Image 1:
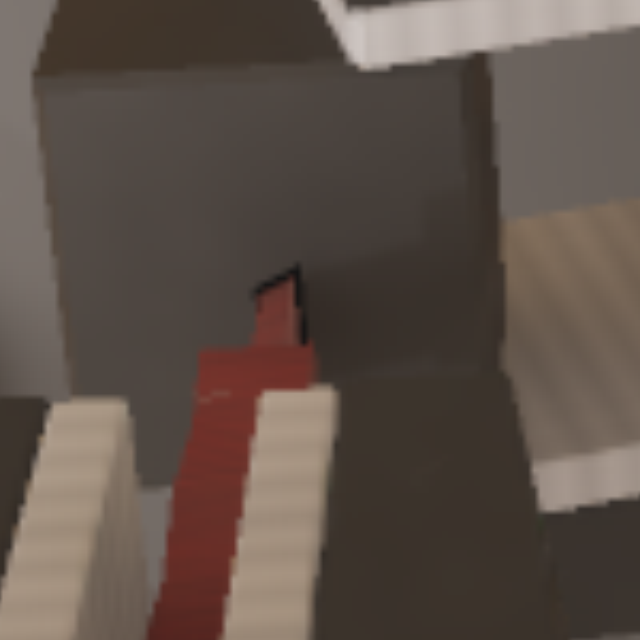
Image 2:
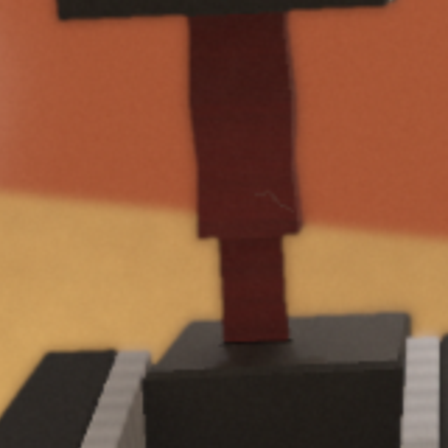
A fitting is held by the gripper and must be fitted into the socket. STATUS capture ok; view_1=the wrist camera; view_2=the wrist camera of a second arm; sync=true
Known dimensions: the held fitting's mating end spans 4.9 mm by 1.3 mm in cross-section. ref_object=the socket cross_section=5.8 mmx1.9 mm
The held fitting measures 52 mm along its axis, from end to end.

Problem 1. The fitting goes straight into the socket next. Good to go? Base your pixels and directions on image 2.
Yes. It's lined up and straight, so guide it straight in.
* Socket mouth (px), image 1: (282, 331)
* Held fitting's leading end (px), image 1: (281, 333)
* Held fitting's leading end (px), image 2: (257, 338)
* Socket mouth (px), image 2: (257, 340)
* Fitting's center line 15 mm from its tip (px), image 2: (245, 136)
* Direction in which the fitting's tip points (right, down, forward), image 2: [0.04, 0.99, 0.09]
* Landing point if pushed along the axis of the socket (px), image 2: (257, 340)
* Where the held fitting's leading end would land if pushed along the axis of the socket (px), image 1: (282, 331)
